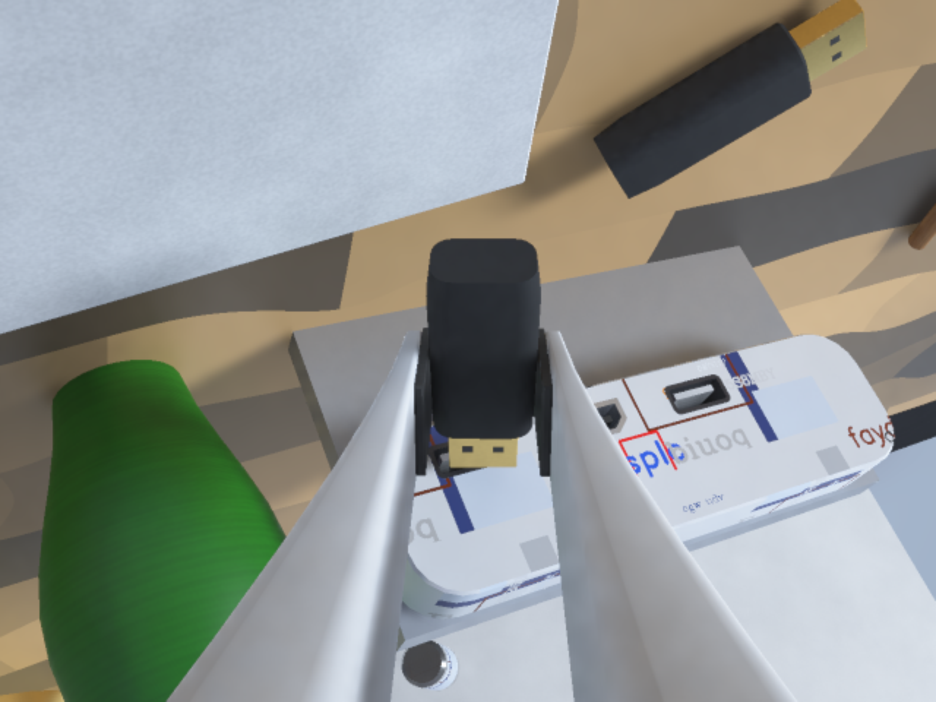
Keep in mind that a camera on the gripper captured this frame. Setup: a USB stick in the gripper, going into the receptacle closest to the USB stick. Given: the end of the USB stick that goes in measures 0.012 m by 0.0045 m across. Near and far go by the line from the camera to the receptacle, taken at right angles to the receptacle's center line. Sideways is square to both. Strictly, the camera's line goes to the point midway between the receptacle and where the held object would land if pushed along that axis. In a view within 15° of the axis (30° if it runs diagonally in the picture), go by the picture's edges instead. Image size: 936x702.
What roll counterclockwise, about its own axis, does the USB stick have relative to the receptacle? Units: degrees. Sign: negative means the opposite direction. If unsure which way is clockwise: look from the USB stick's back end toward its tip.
-24

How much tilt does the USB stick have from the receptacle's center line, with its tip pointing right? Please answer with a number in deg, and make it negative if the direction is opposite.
18

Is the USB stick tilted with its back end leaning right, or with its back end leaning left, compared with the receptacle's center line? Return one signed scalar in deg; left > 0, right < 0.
18

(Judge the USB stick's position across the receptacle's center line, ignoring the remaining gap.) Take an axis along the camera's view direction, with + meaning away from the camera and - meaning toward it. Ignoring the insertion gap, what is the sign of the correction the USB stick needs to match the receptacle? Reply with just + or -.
+

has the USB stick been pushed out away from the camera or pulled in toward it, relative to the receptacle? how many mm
pulled in toward the camera, 0.9 mm

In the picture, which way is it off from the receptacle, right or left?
right

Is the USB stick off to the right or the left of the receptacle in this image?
The right

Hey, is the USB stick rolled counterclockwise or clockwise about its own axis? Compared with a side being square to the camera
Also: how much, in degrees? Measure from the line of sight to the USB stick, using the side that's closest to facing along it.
0 deg
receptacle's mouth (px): (467,454)
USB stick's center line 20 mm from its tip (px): (483,387)
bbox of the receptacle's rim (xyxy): [432, 435, 502, 474]
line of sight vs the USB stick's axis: 35 deg
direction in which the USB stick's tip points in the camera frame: [0.01, 0.65, 0.76]
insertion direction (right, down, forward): [-0.27, 0.51, 0.81]
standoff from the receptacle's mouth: 3.5 mm
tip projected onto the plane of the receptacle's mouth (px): (477,465)
